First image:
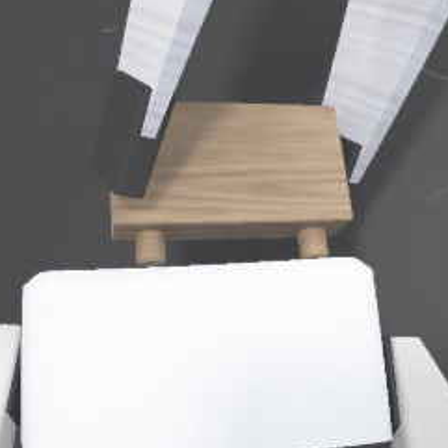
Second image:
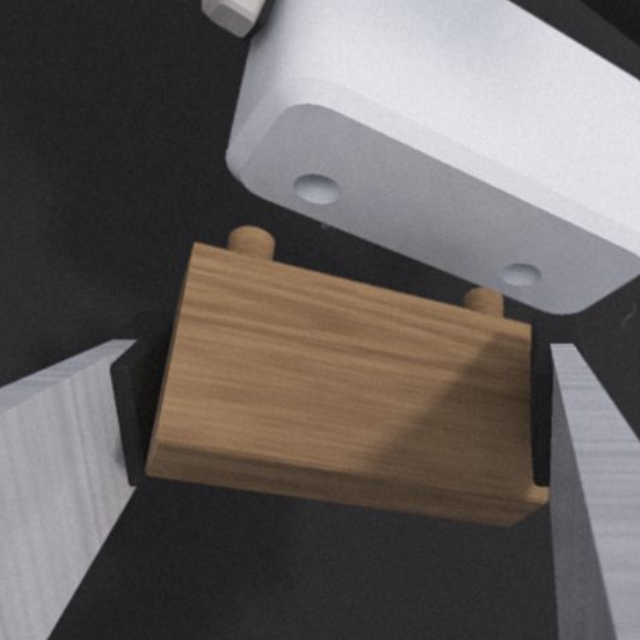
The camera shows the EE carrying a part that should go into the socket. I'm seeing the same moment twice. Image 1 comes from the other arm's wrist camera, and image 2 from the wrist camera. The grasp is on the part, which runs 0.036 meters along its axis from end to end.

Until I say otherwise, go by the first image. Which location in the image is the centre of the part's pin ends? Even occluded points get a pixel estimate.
(235, 262)

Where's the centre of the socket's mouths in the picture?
(209, 286)

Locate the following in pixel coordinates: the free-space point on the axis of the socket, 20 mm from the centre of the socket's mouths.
(204, 198)

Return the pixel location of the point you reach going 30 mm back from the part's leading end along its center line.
(224, 137)

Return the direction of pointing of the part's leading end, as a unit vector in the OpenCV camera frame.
[0.08, 0.91, -0.40]

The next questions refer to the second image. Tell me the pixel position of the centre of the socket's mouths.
(426, 234)

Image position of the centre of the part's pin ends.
(374, 267)

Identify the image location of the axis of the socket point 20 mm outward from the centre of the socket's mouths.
(415, 347)

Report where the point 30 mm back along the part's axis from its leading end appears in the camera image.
(359, 448)

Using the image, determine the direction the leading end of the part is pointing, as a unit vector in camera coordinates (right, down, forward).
[-0.01, -0.89, 0.46]

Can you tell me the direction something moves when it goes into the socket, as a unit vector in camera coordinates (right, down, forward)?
[0.02, -0.90, 0.45]

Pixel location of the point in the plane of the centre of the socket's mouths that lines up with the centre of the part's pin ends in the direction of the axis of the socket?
(378, 233)

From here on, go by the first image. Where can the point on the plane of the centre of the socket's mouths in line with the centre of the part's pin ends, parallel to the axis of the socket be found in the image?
(237, 290)

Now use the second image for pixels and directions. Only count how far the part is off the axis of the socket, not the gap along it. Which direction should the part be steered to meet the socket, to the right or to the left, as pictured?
It should be steered to the right.

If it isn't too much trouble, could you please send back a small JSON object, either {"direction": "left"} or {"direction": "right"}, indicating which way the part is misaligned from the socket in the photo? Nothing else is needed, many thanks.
{"direction": "left"}

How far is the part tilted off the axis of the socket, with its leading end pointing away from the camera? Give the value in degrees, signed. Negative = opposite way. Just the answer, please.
+1.1

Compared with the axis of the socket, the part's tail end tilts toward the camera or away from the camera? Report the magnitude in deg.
toward, 1.1°

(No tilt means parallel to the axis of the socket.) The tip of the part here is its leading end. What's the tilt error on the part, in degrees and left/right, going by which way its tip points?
1.7° left

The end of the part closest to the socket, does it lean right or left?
It leans left.

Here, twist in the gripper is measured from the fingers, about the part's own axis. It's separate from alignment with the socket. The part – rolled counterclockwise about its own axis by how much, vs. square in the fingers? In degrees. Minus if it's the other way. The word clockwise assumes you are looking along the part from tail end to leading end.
-24.6

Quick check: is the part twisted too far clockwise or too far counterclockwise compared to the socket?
counterclockwise

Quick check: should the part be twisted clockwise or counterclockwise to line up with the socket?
clockwise
